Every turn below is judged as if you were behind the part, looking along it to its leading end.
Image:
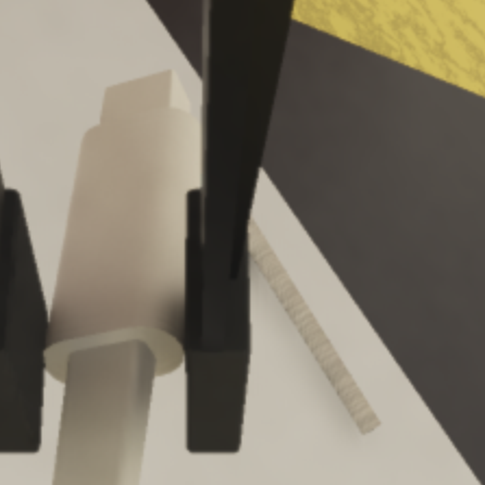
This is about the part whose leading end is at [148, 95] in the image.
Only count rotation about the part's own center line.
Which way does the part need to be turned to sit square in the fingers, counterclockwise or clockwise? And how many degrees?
Clockwise, 21°
